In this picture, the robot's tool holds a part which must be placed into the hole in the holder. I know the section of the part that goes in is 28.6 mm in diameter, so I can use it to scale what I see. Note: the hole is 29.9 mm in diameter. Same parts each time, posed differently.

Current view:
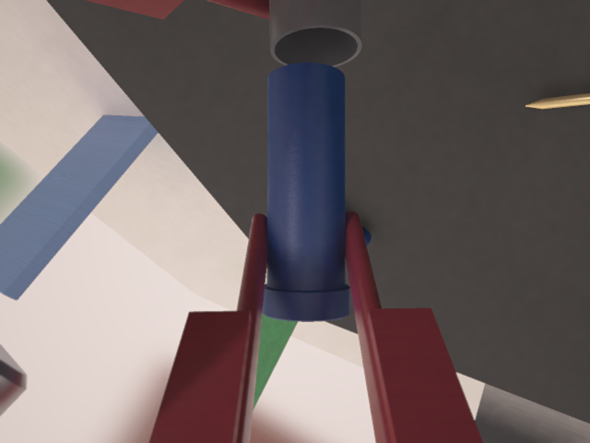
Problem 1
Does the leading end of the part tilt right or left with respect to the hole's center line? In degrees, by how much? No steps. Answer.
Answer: 1° right
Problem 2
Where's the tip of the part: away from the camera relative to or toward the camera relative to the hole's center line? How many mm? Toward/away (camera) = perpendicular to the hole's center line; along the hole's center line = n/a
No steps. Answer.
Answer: 4.2 mm away
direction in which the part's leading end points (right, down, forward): [0.00, -1.00, 0.02]

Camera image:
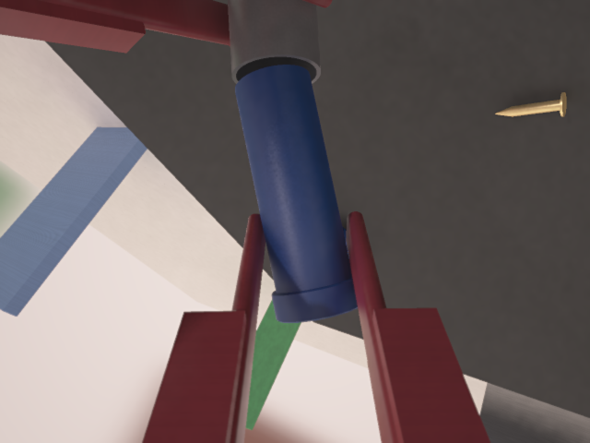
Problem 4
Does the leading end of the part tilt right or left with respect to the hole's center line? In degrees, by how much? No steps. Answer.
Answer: 8° left
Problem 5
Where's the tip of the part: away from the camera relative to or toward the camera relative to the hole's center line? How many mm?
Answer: 1.7 mm away
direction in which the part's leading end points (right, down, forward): [-0.20, -0.98, 0.05]

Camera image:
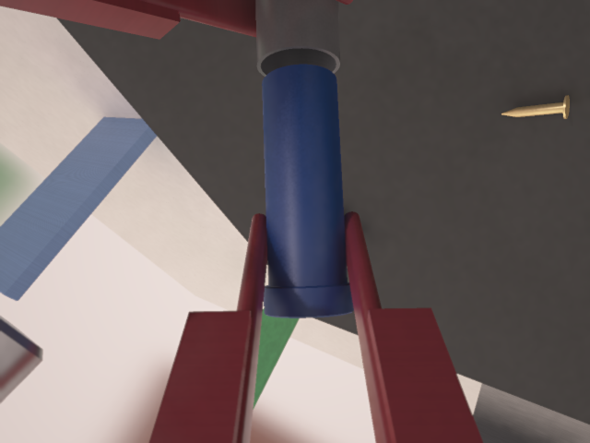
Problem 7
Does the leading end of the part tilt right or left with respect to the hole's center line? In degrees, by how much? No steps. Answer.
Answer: 1° left
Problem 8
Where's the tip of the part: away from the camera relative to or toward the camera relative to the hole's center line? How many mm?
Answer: 5.0 mm toward
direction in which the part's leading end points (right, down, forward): [-0.04, -0.99, 0.10]

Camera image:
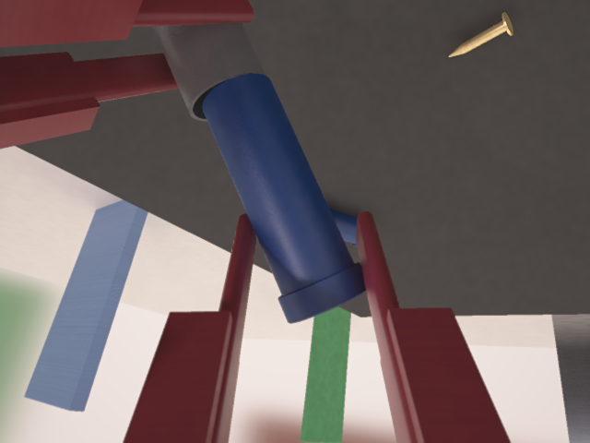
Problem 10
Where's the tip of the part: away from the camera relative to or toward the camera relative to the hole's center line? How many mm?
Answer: 0.5 mm toward
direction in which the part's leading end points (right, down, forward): [-0.40, -0.91, 0.12]

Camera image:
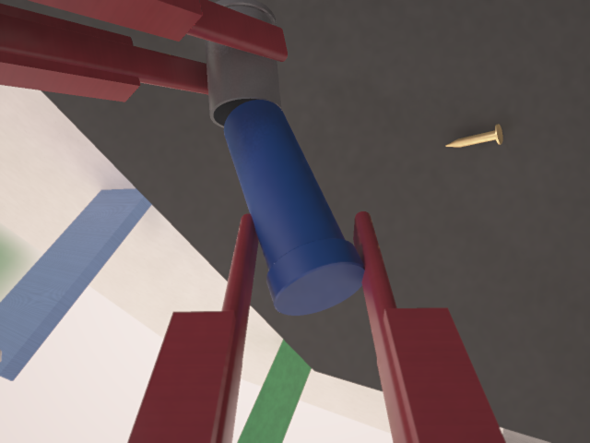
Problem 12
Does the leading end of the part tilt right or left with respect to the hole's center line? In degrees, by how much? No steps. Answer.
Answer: 11° left
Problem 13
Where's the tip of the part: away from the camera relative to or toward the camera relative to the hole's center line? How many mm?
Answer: 1.5 mm toward
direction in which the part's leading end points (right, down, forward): [-0.31, -0.77, 0.56]

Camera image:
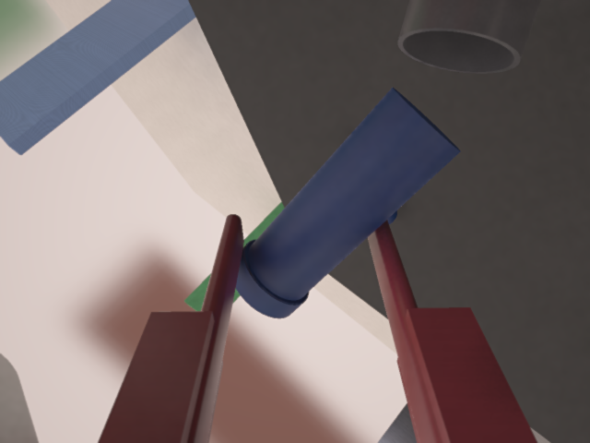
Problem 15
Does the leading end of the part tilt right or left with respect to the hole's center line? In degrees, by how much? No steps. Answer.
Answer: 29° right
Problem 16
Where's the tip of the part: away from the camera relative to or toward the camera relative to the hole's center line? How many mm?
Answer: 7.1 mm away
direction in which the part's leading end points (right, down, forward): [0.61, -0.66, -0.44]

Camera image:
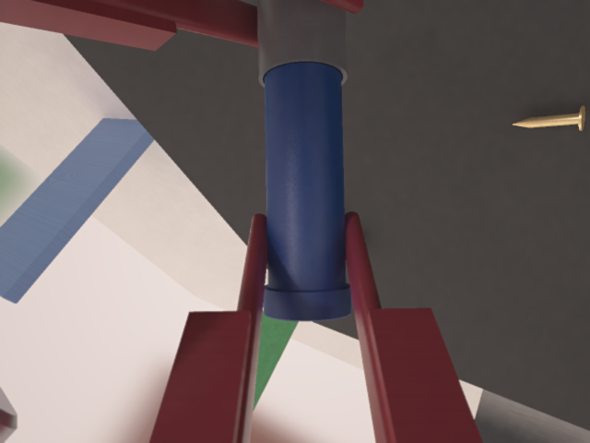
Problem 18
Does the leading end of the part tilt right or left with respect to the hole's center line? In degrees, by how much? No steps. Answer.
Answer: 0°
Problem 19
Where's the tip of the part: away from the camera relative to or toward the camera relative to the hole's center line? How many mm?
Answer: 0.0 mm
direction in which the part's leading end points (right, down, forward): [-0.02, -1.00, 0.03]

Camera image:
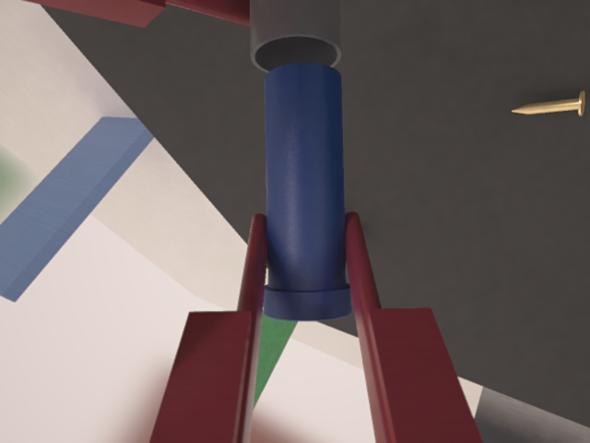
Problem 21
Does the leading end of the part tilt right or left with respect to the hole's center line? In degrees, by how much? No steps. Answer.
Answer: 0°
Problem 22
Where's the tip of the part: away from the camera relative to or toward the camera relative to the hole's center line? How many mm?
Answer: 3.6 mm away
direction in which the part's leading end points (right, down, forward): [-0.02, -1.00, 0.03]
